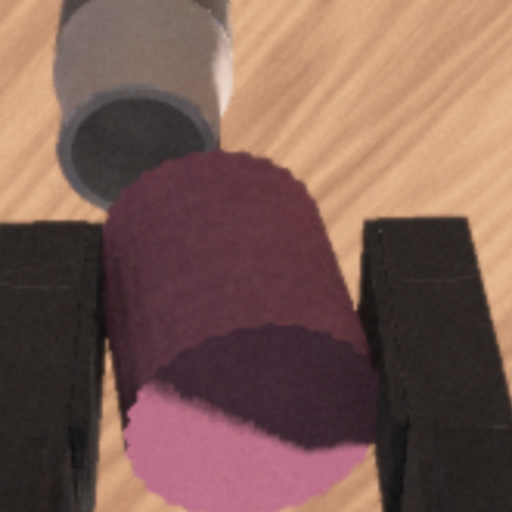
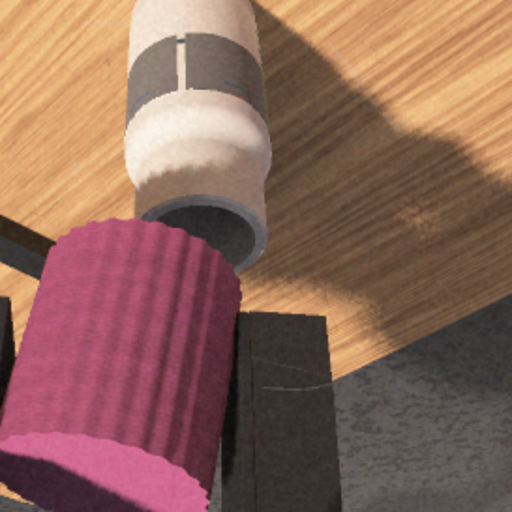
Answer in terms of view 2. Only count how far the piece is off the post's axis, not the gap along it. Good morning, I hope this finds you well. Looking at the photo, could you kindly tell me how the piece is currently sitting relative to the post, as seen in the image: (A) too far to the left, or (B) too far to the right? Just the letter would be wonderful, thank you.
A

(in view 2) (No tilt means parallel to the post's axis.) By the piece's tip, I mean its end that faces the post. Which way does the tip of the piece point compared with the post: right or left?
Right

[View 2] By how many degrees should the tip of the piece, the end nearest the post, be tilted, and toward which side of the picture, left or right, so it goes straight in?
9° to the left

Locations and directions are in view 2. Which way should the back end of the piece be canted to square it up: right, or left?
It should be canted right.

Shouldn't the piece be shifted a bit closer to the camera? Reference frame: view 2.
No

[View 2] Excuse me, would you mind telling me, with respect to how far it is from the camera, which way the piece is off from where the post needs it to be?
Too near the camera

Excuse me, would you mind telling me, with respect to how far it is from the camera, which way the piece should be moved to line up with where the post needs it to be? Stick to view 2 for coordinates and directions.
Farther from the camera
